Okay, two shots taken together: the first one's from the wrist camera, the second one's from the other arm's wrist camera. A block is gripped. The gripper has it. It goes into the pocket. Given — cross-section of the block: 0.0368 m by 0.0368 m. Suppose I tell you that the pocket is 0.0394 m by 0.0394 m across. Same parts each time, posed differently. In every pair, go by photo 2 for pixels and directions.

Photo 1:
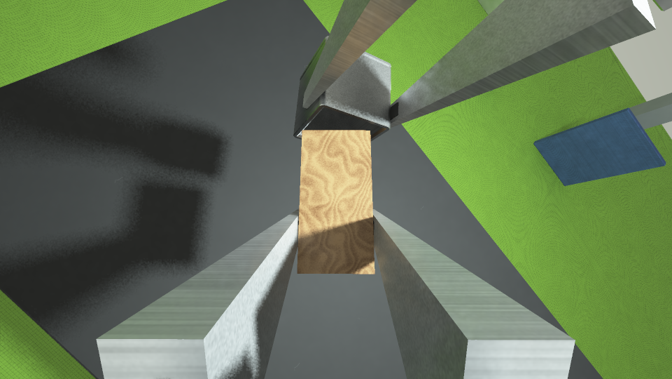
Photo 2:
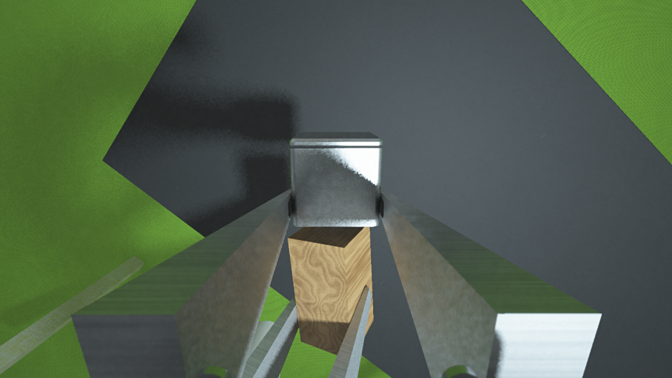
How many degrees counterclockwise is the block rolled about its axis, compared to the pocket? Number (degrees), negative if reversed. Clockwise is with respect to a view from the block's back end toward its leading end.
27
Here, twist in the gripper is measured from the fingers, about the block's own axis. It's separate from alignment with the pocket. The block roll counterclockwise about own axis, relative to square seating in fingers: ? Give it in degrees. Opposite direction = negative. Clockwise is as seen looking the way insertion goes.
0
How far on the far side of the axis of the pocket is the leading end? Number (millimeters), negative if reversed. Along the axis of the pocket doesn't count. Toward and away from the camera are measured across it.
-4.0
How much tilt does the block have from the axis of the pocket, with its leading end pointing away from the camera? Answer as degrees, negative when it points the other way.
1
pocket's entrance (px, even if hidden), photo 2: [336, 211]
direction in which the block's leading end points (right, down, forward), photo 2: [-0.07, -0.96, -0.26]

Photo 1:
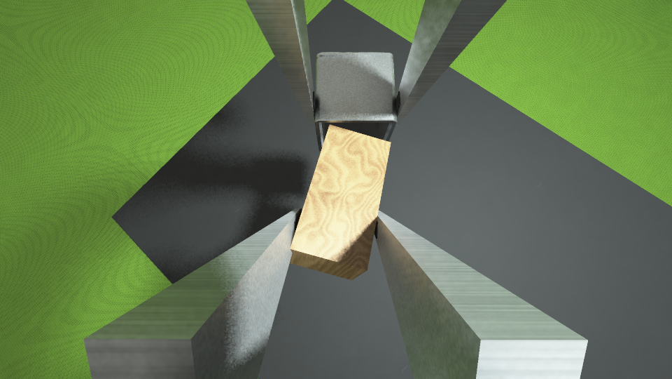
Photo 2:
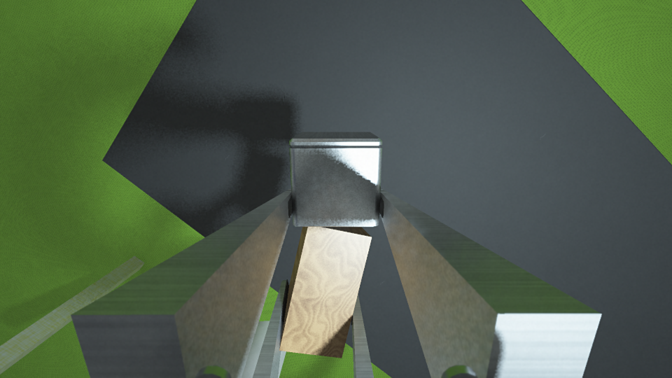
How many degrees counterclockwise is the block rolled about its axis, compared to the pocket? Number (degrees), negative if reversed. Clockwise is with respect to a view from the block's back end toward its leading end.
-7
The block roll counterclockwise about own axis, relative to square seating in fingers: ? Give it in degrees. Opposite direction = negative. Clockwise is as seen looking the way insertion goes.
-9
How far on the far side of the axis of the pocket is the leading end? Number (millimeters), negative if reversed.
0.4
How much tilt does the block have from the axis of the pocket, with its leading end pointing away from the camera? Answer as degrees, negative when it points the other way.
12
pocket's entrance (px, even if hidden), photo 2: [336, 211]
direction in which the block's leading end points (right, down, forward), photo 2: [0.23, -0.97, -0.07]

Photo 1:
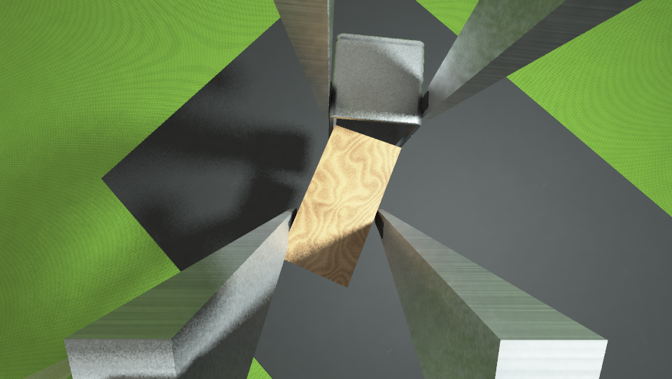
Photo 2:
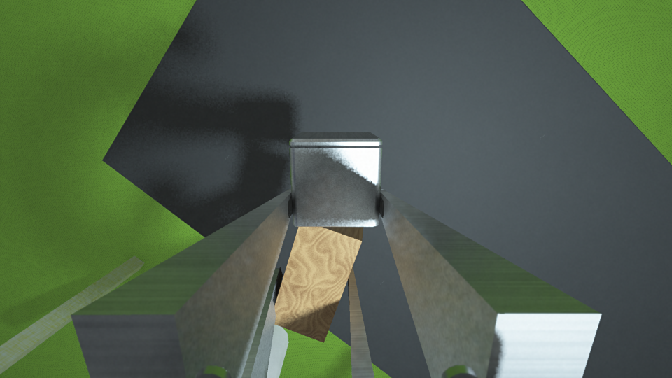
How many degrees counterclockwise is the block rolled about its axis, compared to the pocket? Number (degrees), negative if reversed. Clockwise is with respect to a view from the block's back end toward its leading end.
8
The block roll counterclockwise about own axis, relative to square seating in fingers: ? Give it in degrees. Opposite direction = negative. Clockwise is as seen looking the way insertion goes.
6
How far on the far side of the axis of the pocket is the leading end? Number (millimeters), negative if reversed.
3.0
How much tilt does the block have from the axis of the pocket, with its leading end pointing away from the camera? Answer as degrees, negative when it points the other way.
0
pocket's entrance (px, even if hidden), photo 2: [336, 211]
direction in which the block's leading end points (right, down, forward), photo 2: [0.30, -0.92, -0.26]
